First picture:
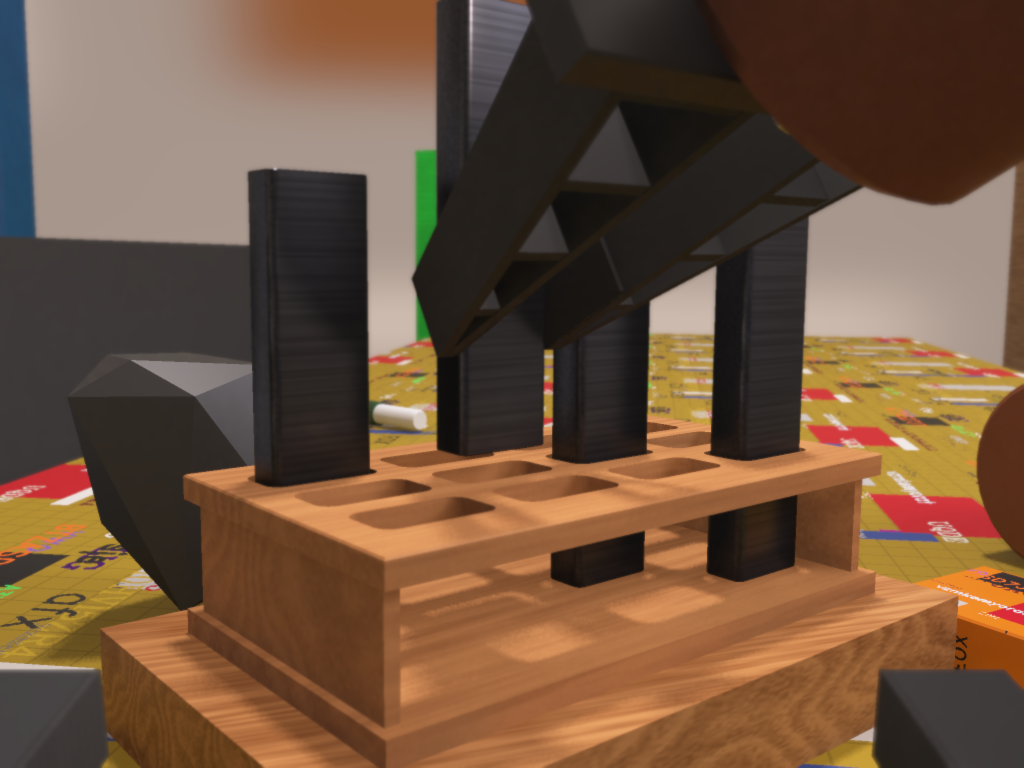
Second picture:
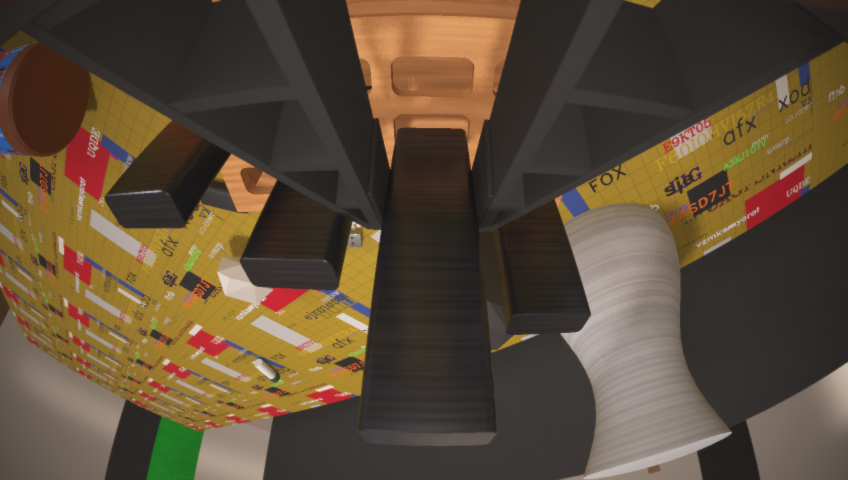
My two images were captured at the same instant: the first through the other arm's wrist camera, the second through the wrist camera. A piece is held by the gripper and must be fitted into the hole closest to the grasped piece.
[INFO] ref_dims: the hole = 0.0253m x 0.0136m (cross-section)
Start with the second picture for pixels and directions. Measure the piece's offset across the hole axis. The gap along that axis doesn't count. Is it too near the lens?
No

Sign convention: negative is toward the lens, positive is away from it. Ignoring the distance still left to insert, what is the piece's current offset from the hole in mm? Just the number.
0.9

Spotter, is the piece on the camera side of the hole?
No
